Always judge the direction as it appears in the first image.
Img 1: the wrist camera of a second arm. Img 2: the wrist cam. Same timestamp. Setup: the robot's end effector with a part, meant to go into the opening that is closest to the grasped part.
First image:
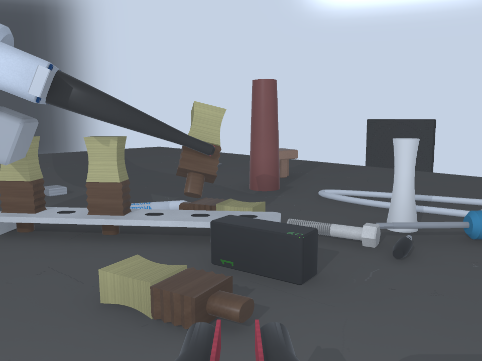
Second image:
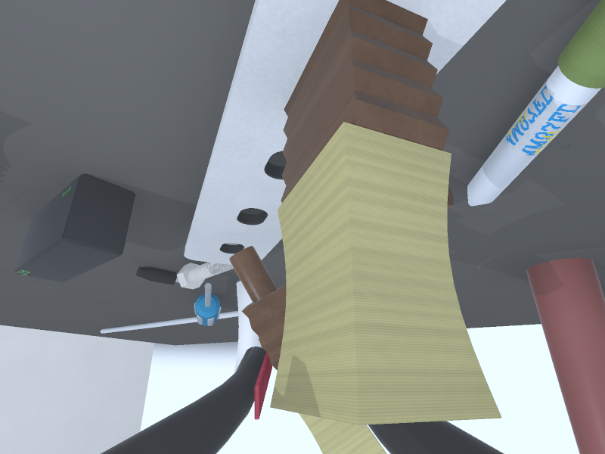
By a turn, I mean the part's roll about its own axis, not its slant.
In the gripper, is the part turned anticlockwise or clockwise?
Anticlockwise
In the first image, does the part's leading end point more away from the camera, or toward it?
Toward
